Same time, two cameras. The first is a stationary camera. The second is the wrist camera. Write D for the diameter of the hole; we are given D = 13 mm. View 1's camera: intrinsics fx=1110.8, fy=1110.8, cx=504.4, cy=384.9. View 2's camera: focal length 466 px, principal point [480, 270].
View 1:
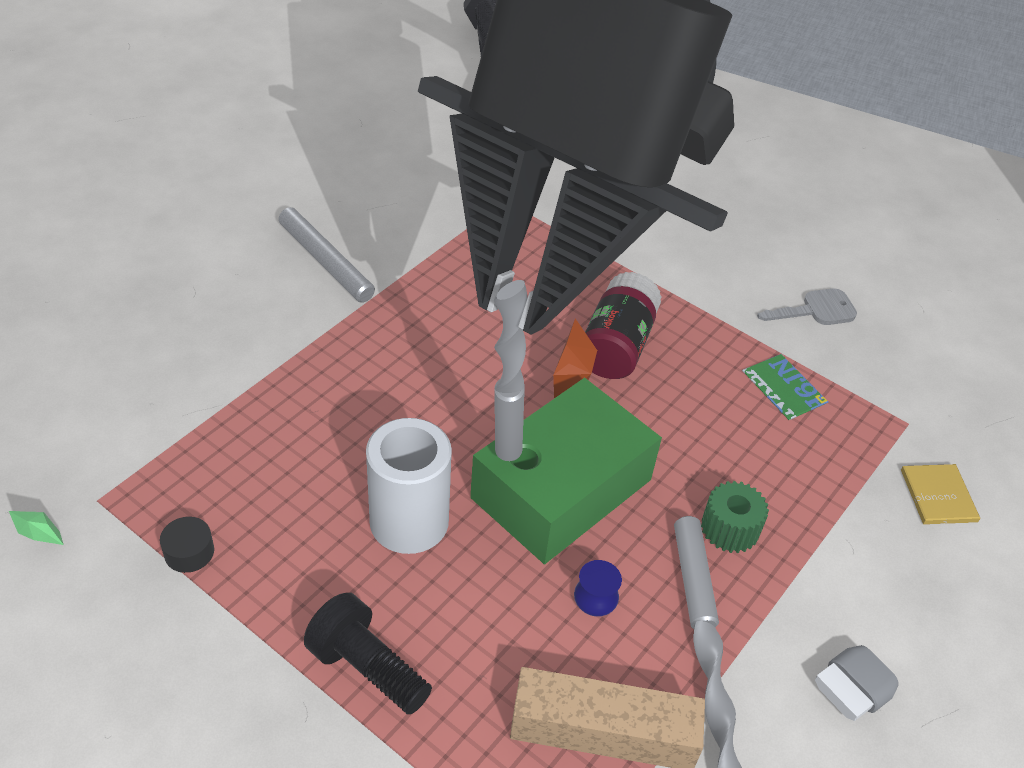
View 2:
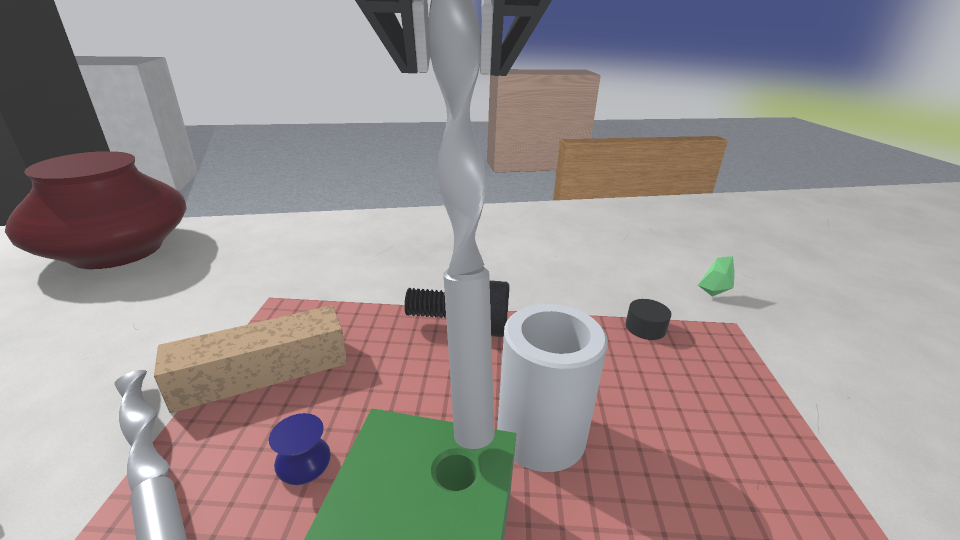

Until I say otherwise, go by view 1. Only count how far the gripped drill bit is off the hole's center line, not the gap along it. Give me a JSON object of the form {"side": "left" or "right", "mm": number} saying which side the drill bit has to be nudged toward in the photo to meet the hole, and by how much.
{"side": "right", "mm": 8}
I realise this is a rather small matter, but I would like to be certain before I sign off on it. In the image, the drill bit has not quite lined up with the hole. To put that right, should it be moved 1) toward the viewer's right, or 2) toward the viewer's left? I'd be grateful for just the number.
1
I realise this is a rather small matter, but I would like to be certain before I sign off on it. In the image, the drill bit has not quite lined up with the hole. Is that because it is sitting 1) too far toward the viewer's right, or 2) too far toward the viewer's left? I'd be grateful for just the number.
2
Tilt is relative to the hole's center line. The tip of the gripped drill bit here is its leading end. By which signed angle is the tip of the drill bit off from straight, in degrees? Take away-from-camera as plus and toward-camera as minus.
+11°
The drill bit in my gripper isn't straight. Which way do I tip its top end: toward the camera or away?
Away from the camera.
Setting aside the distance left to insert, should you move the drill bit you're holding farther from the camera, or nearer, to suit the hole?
Farther
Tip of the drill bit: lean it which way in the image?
Left
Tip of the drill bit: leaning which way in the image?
Right
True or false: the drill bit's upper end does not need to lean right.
false
